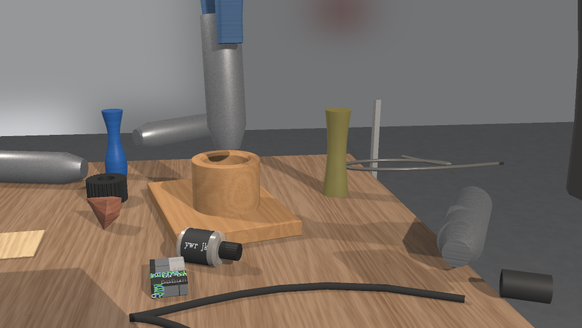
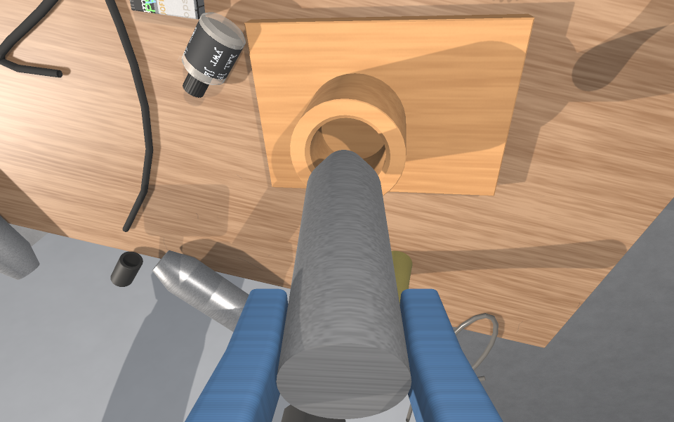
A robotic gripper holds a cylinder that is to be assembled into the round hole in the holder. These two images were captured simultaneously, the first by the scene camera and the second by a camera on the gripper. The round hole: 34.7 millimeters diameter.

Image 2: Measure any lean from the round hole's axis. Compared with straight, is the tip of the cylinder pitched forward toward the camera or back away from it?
The tip is pitched back away from the camera.

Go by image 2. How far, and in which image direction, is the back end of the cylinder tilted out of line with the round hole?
7° to the right

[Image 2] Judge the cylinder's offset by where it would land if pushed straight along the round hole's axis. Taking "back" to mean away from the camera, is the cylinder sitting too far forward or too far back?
too far back

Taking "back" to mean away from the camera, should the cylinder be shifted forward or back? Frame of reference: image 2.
forward
